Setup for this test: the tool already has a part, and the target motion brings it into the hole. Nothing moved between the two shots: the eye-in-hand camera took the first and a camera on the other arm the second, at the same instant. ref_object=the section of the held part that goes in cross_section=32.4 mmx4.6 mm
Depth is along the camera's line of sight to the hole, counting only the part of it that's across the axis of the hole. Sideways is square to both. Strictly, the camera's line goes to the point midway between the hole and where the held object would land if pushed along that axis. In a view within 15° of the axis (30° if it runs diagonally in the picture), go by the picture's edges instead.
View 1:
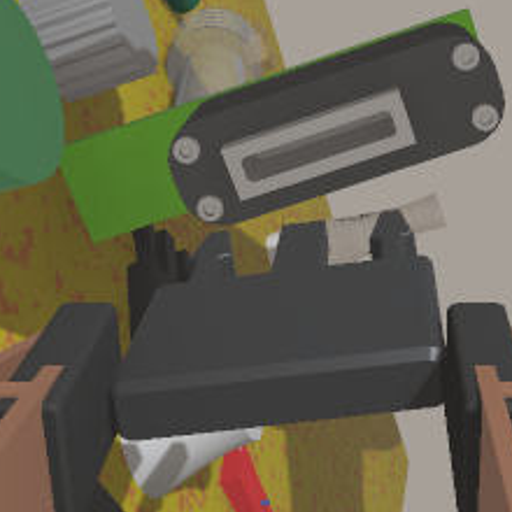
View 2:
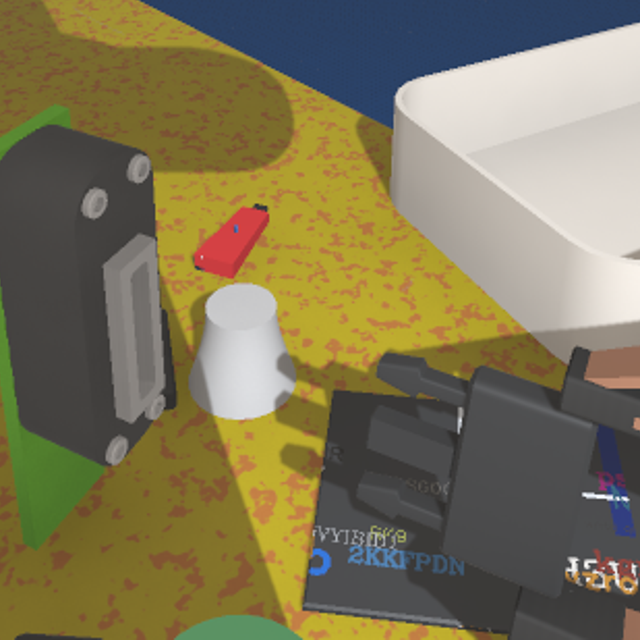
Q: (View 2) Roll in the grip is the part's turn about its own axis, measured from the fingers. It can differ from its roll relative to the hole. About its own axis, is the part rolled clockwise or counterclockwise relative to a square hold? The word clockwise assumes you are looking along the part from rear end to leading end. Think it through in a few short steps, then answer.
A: Across its leading end, its midline runs from (360,491) to (381,356)
Square in the fingers, that would run from (356,496) to (385,352)
So it's rolled about 8° counterclockwise
So: Counterclockwise

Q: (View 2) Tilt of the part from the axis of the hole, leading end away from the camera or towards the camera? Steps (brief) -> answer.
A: If it were straight, the part would be seen about 75° from end-on
It's seen about 79° from end-on
Its rear end leans 79 - 75 = 4° away from the camera, so its leading end points towards the camera
So: Towards

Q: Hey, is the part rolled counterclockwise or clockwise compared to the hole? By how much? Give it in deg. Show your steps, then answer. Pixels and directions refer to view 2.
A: Across its leading end, its midline runs from (360,491) to (381,356)
Matched to the hole, that would run from (365,481) to (376,365)
So it's rolled about 11° clockwise
So: Clockwise, 11 degrees

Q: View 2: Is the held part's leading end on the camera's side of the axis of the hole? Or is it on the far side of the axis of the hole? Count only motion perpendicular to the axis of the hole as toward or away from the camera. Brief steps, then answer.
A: View 2: leading end at (370,425), hole at (143,332)
View 1: leading end at (306,234), hole at (318,146)
Let g be the gap along the axis, d the offset away from view 2's camera, and s the offset downward in view 2
s ≈ 0.8 mm
In view 2 it looks 46.1 mm out along the axis: 0.88 g + 0.48 d = 46.1
In view 1 it looks 13.3 mm out along the axis: 0.29 g + 0.9 d - 0.33 s = 13.3
Solving: g = 53.6 mm, d = -2.2 mm
So: Camera's side
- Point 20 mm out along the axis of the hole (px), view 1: (314,176)
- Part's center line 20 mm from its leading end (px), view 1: (294,304)
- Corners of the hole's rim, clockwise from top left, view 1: (239,158), (389,109), (398,134), (249,183)
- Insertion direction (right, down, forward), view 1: [-0.02, -0.22, 0.97]
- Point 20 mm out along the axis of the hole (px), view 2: (224,363)
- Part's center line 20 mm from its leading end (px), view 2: (473,464)
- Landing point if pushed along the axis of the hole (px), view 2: (138,334)
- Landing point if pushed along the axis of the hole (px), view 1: (319,137)

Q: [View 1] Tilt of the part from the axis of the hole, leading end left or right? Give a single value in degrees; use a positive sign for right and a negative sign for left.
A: 1
